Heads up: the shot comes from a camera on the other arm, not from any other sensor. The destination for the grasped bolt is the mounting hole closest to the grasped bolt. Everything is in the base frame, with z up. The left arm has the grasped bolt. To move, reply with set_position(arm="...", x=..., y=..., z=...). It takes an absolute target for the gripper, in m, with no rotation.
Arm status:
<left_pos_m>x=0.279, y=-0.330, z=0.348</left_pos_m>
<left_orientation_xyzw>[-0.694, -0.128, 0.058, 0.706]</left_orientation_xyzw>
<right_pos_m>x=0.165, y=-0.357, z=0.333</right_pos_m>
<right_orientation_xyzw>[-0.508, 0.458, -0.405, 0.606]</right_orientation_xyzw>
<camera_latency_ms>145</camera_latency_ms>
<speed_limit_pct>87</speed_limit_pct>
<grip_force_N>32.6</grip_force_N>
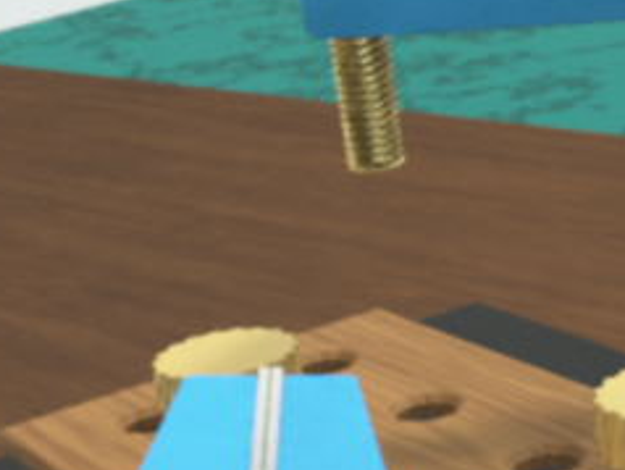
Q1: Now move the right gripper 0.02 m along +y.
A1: set_position(arm="right", x=0.165, y=-0.337, z=0.333)
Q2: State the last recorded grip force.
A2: 32.6 N
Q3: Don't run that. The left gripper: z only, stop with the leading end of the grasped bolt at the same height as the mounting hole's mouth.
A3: set_position(arm="left", x=0.279, y=-0.330, z=0.313)
